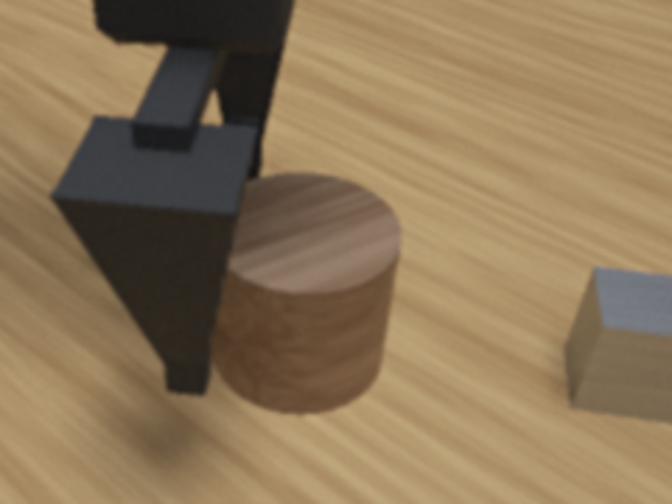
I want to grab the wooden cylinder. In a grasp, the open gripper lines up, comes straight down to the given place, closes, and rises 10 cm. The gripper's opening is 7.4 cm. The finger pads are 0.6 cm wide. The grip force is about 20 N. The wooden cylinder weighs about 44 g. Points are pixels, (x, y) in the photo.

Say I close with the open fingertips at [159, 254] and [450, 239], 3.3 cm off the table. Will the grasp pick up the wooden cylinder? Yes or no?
Yes
